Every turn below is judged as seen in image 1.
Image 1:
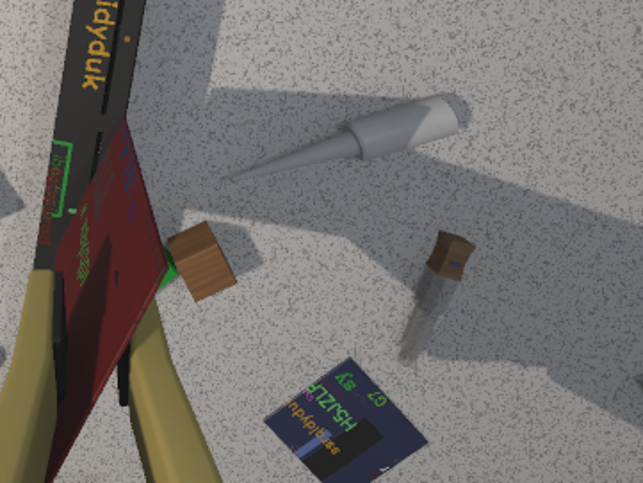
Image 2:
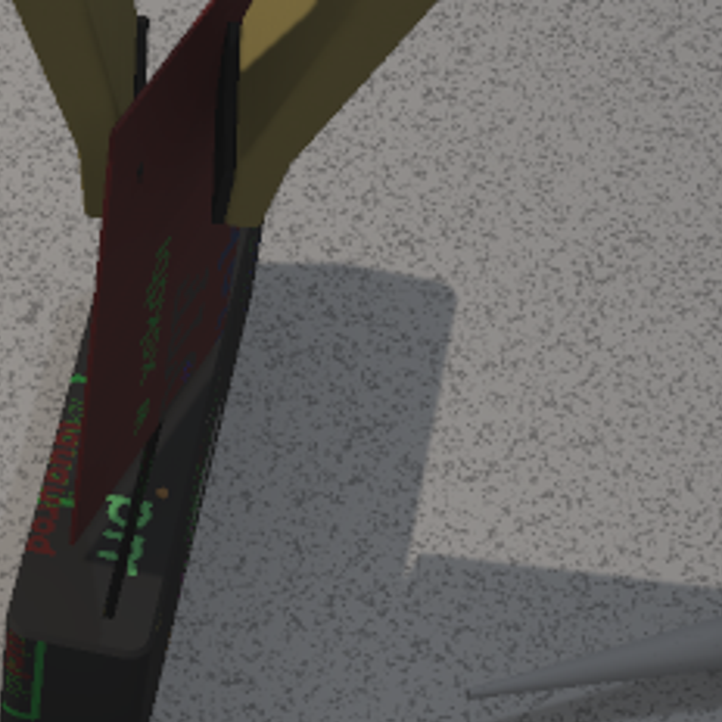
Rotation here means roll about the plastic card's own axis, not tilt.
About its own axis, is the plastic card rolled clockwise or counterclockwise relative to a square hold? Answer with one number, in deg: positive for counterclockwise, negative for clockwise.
-27

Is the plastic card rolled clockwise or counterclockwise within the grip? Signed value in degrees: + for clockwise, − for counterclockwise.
27
